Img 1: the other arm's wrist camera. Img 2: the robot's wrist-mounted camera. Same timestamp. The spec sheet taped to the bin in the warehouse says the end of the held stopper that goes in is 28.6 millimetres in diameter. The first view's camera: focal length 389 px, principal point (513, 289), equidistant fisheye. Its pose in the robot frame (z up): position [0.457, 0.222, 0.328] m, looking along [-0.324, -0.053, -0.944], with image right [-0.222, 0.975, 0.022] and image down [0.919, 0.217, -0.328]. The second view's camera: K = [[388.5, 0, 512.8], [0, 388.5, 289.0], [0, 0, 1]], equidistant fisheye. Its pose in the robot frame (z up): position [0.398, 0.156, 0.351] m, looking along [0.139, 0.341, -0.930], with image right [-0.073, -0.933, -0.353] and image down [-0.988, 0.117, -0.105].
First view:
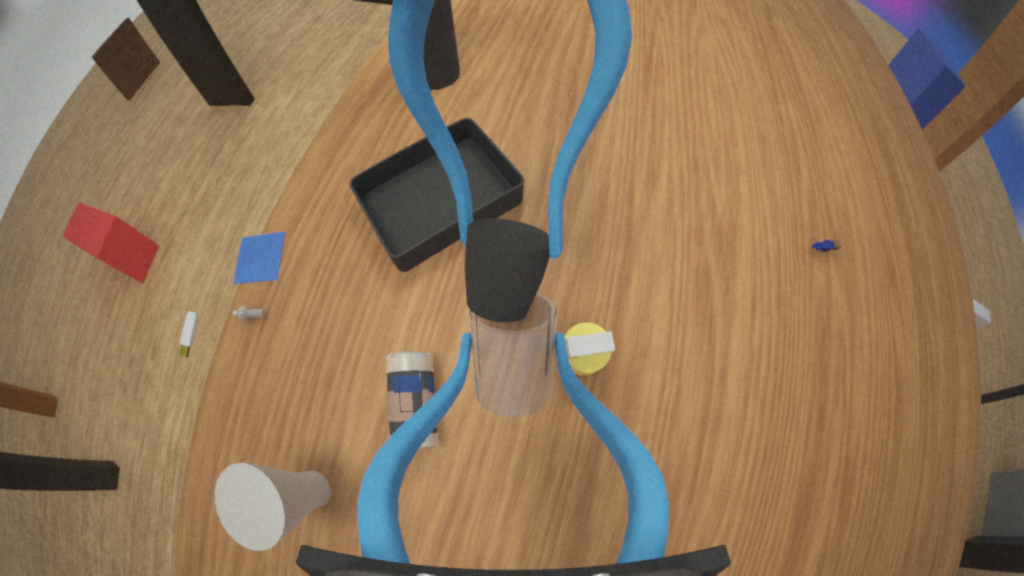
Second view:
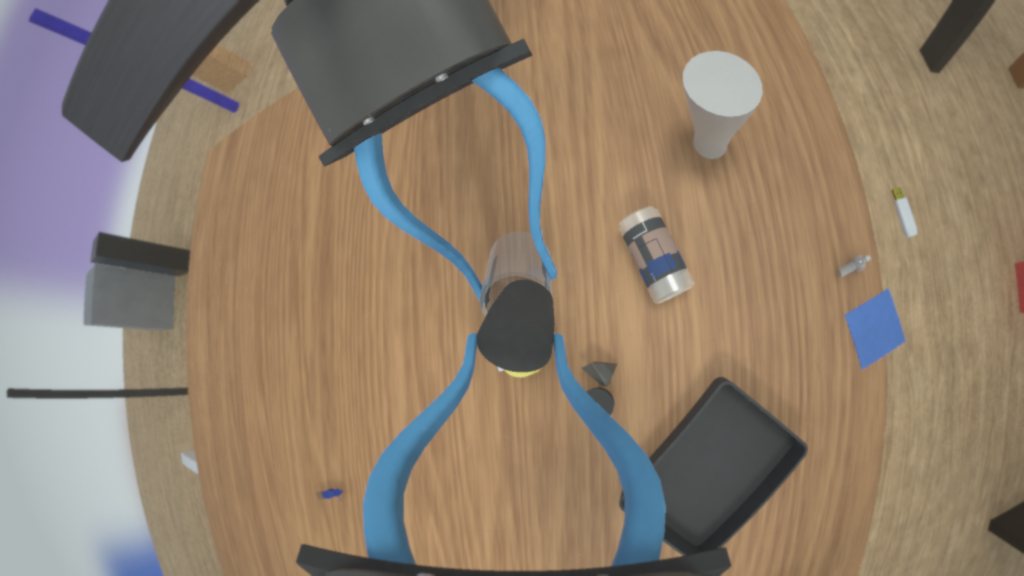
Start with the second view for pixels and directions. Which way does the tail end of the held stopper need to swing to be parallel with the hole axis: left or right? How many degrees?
Right, 8.8°
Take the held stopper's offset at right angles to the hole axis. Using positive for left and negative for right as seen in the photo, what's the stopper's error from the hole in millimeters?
-4.9 mm
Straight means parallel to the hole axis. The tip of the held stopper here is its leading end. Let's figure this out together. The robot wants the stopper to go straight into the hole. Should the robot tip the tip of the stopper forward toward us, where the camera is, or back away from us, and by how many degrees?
Back away from us, 5.5 degrees.
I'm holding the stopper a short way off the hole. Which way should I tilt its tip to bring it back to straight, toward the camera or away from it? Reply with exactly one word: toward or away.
away
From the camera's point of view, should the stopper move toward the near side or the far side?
Toward the far side.
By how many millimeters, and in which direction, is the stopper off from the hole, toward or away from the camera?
3.4 mm toward the camera
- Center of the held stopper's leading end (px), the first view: (497, 305)
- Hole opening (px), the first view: (513, 309)
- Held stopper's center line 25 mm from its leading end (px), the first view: (509, 243)
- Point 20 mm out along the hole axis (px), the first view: (513, 261)
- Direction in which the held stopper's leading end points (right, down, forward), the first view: [-0.18, 0.87, 0.46]
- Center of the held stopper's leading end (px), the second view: (527, 300)
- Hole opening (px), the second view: (516, 303)
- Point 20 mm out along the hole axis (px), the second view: (513, 331)
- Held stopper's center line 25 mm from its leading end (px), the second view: (515, 340)
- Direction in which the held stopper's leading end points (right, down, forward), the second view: [0.21, -0.61, 0.77]
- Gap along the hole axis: 2.3 mm
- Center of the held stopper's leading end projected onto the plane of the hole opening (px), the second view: (527, 297)
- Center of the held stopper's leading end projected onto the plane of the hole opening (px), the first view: (497, 310)
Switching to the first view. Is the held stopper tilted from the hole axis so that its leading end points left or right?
Left
